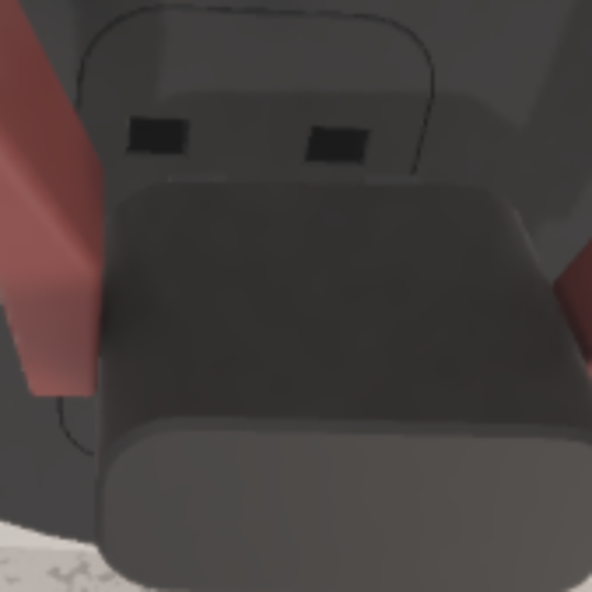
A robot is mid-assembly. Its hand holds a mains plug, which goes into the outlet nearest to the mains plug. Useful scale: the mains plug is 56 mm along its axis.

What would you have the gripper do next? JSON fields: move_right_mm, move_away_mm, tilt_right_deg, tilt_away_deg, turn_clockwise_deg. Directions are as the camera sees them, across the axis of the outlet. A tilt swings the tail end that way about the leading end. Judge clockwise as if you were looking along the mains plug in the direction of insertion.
{"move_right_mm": -4.2, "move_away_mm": -1.3, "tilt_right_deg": 1, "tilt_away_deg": 1, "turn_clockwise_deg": 3}
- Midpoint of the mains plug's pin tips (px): (292,187)
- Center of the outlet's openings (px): (246,142)
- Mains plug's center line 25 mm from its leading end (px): (315,309)
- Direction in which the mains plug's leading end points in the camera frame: [0.07, -0.61, 0.79]
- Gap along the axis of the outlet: 10.6 mm
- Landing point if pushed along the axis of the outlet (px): (283,143)
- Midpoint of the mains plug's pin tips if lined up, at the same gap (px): (254,185)
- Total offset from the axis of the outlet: 4.4 mm
